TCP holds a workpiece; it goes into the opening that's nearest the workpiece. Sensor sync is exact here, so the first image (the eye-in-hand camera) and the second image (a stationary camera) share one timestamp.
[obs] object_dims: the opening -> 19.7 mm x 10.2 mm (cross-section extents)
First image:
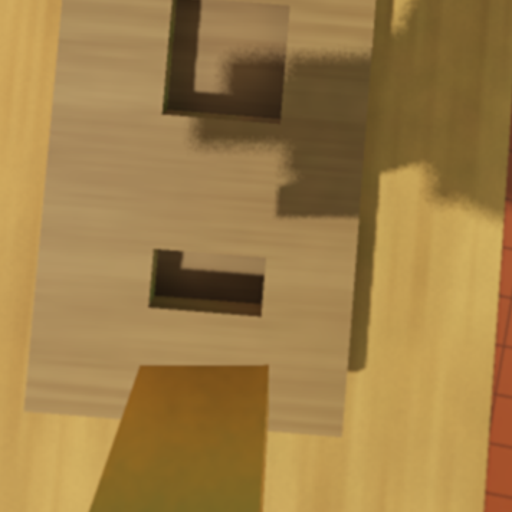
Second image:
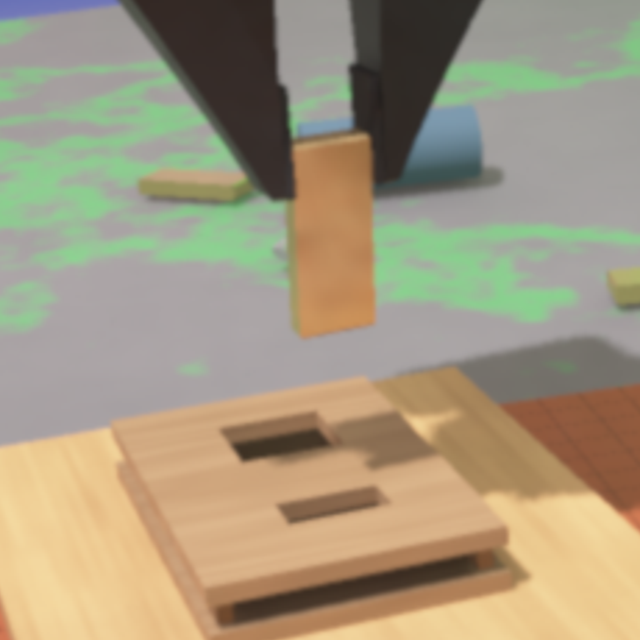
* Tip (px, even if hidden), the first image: x=205, y=381
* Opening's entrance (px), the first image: x=207, y=282
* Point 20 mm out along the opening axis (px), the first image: x=182, y=362
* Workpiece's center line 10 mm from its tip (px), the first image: x=188, y=469
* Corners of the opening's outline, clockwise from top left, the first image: x=153, y=248, x=266, y=257, x=261, y=317, x=148, y=307
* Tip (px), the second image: x=333, y=328
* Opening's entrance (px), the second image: x=333, y=504
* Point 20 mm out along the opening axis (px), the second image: x=324, y=402
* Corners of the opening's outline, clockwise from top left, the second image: x=274, y=504, x=376, y=484, x=392, y=503, x=288, y=524
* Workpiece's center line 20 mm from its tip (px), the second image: x=329, y=227
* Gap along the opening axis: 31.7 mm
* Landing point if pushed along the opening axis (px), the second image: x=347, y=487
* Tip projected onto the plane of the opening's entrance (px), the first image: x=236, y=248
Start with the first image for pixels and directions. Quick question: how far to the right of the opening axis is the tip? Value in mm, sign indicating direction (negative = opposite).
+3.4
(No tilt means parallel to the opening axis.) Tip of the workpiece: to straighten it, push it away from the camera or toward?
Away
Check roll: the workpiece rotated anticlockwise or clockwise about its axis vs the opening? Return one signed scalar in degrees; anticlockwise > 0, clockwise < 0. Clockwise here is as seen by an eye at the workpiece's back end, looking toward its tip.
+5
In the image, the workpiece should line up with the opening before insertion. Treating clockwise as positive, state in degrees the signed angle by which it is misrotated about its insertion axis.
-5°
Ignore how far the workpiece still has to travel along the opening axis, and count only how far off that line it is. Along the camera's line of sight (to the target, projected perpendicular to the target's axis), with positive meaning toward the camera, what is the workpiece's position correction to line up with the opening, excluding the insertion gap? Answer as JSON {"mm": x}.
{"mm": -7.0}
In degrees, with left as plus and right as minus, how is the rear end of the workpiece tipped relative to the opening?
-2°
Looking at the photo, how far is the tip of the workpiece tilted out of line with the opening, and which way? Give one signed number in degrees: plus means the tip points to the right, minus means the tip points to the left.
-2°
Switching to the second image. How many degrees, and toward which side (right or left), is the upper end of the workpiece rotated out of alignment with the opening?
2° to the right
